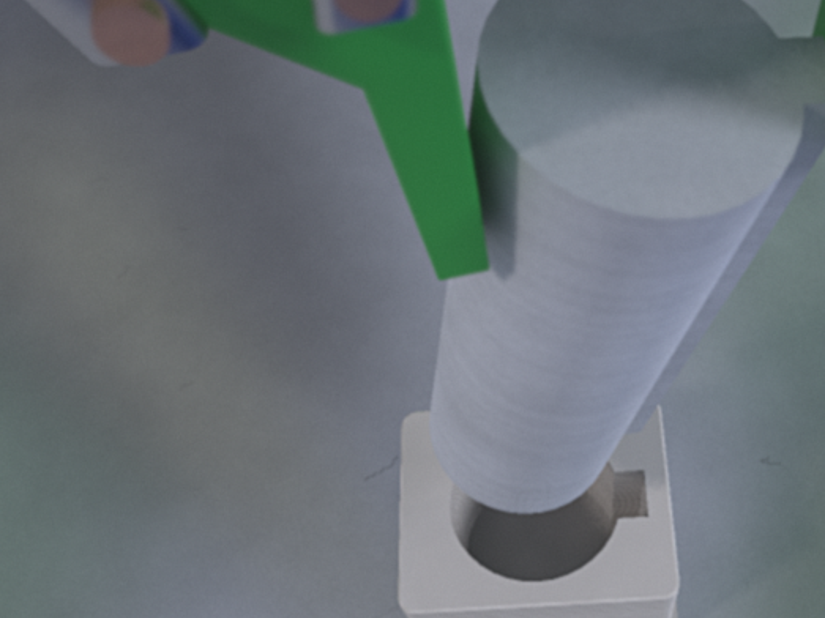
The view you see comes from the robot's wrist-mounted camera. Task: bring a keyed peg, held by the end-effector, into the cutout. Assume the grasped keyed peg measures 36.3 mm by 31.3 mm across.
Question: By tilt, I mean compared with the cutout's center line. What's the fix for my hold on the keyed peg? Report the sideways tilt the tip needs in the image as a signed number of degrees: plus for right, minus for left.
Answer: 12°
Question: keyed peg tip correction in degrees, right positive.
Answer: 12
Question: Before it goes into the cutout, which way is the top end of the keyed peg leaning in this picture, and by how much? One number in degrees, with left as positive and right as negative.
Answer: -12°
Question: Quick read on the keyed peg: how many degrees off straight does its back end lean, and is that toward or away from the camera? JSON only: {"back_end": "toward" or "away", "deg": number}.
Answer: {"back_end": "toward", "deg": 5}
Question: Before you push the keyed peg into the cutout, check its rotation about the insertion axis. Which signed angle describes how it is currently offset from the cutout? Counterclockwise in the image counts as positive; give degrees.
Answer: +10°
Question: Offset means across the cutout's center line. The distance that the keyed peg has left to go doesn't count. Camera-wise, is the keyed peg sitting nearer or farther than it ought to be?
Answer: farther
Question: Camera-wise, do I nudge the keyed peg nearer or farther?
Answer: nearer
